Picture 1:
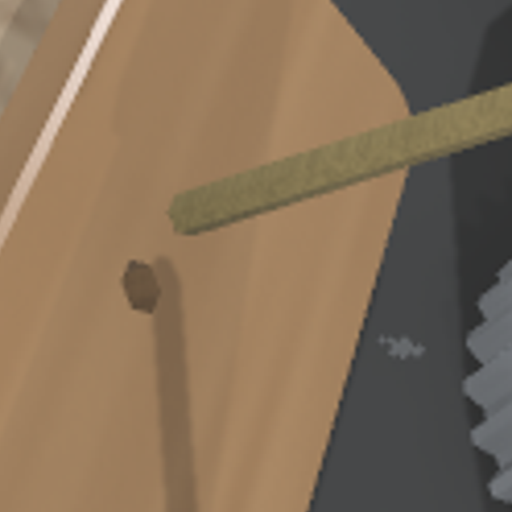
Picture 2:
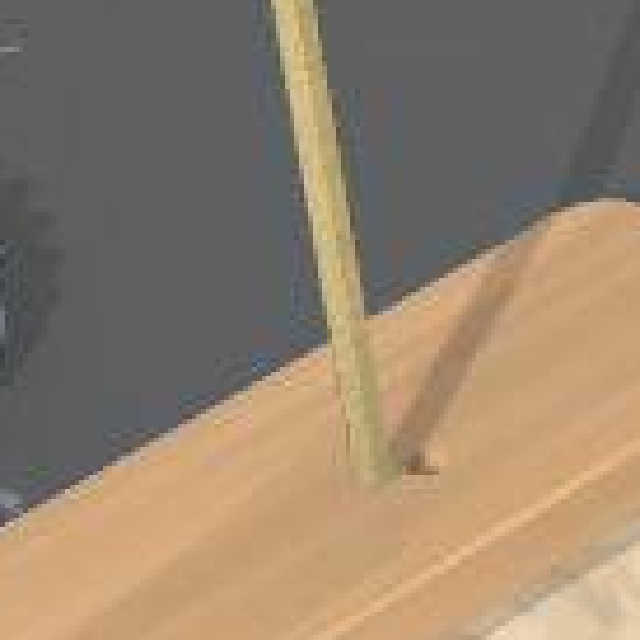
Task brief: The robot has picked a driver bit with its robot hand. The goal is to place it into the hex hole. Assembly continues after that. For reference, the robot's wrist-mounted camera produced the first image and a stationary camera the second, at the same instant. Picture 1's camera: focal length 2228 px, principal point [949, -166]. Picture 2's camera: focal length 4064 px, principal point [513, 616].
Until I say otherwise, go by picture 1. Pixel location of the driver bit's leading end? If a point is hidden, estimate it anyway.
[181, 216]

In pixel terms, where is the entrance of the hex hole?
[141, 286]

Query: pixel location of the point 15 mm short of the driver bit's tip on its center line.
[362, 157]

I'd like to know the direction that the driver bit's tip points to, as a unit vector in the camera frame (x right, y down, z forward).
[-0.91, 0.31, 0.28]

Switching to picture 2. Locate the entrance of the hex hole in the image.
[428, 462]

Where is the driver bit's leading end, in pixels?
[373, 477]

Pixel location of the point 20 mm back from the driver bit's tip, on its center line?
[332, 239]

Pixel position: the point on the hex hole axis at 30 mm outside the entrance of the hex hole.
[355, 107]

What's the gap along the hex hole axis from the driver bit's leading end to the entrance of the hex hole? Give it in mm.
1.7 mm

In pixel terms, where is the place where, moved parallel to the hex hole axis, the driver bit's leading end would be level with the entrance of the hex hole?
[377, 496]

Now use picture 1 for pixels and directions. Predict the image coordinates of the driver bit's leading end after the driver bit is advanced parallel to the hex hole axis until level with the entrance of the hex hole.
[160, 223]

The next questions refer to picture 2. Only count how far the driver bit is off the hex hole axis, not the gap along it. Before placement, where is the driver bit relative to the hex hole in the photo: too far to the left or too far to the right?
It's too far to the left.

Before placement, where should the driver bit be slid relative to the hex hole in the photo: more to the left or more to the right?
It should be slid more to the right.

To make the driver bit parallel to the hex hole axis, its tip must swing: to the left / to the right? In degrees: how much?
2.1 degrees right

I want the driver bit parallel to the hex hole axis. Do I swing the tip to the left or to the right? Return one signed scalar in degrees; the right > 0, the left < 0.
+2.1

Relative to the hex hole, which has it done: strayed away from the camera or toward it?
toward

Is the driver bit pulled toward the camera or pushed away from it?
pulled

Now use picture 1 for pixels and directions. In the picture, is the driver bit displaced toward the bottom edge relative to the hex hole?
No

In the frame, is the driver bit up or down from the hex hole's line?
It's up from the line in the frame.

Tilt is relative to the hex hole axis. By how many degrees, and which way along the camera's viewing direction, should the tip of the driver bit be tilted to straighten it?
2.0° toward the camera

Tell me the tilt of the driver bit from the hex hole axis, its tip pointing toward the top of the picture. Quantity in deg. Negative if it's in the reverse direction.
+1.1

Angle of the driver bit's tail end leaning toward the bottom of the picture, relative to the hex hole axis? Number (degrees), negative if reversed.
+1.1
